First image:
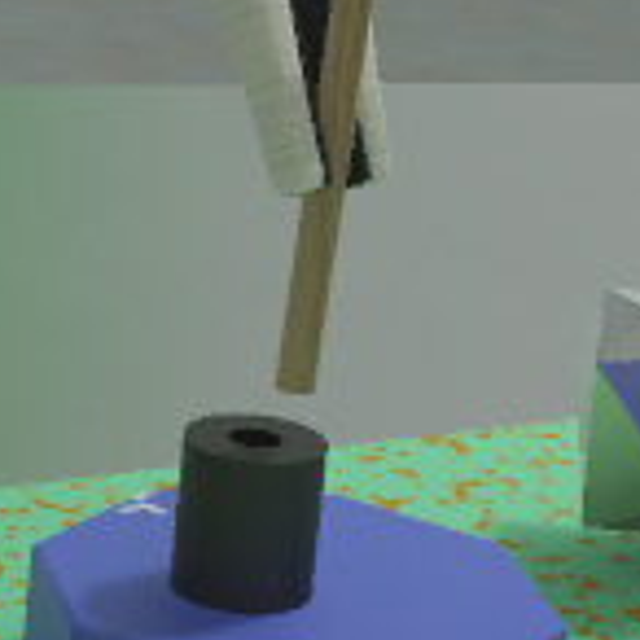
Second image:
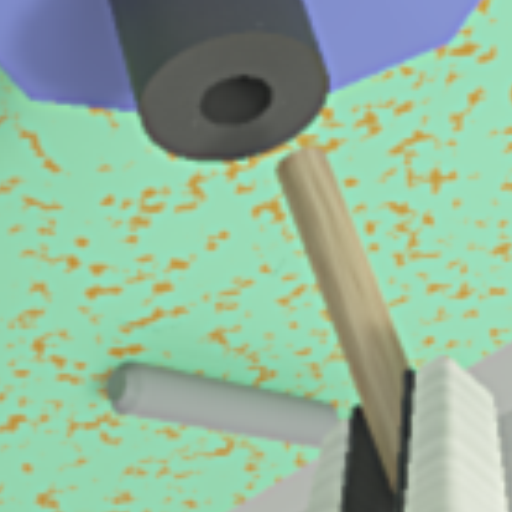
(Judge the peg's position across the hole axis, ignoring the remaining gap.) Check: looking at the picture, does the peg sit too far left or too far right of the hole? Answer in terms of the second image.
Too far right
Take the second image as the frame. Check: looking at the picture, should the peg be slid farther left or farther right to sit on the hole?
Farther left
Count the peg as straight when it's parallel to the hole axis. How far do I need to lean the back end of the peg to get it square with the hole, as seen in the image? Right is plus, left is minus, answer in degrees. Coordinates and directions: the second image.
-2°
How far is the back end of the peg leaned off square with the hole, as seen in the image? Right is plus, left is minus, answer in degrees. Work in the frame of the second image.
2°
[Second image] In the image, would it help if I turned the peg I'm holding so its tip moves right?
Yes
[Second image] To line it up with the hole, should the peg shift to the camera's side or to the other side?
the camera's side
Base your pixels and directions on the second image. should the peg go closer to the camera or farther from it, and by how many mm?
closer to the camera, 2.3 mm
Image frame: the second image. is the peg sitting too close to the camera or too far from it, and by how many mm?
too far from the camera, 2.3 mm
